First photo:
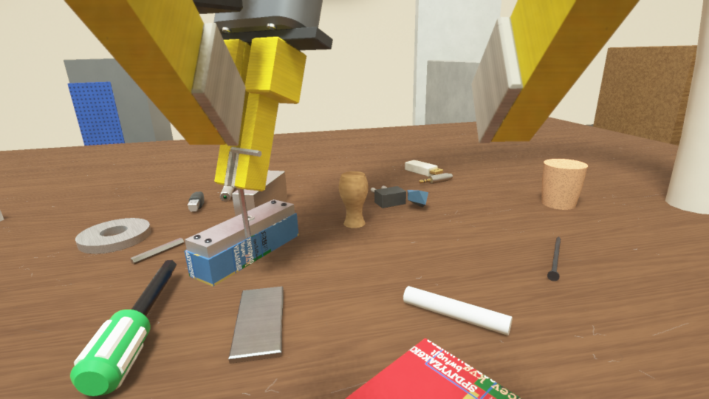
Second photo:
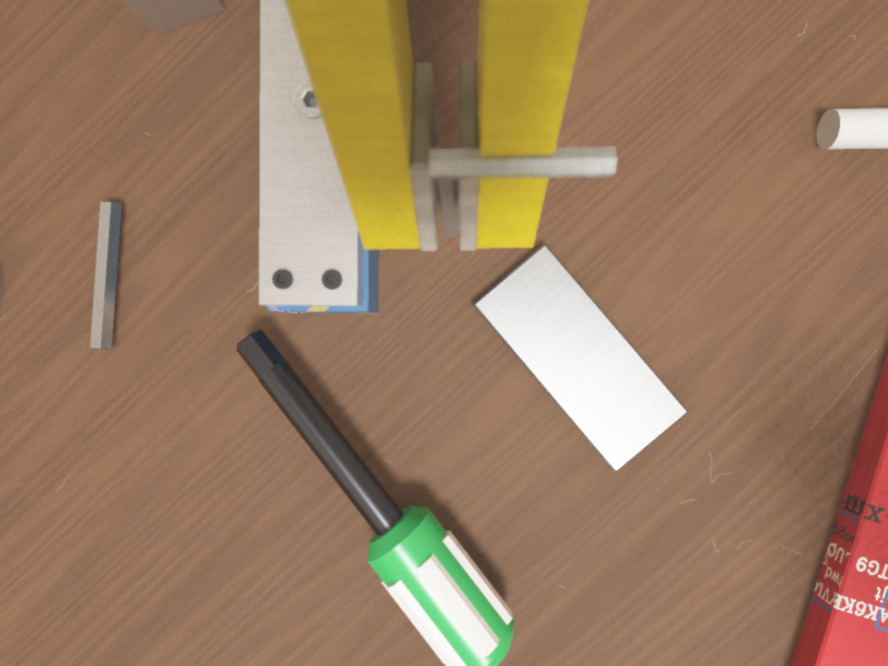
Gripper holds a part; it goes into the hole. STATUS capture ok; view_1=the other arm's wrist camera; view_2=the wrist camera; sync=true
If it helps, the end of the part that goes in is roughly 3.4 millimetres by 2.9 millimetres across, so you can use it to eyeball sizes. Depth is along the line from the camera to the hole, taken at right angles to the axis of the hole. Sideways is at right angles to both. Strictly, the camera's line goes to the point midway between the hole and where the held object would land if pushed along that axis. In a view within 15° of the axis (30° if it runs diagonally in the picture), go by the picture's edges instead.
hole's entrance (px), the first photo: [248, 216]
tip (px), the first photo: [248, 236]
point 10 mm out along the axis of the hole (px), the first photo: [246, 203]
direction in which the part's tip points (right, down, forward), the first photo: [0.04, 0.93, 0.38]
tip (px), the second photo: [451, 229]
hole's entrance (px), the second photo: [311, 98]
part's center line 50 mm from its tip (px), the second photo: [445, 173]
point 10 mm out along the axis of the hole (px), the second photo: [297, 78]
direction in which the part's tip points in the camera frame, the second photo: [0.03, -0.04, 1.00]
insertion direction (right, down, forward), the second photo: [0.03, -0.01, 1.00]
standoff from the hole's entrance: 4.0 mm
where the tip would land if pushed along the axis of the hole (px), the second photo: [451, 232]
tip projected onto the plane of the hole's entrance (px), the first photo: [249, 242]
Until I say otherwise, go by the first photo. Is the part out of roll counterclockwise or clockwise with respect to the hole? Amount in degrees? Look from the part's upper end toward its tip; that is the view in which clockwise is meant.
counterclockwise, 1°
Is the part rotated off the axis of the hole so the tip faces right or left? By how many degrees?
right, 1°
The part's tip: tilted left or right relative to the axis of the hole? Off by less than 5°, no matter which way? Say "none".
none
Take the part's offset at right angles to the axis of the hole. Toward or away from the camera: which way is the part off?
Toward the camera
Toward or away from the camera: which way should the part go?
Away from the camera
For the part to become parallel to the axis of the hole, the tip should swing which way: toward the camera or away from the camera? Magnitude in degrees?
toward, 1°
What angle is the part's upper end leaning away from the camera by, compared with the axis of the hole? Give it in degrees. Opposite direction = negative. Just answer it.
-1
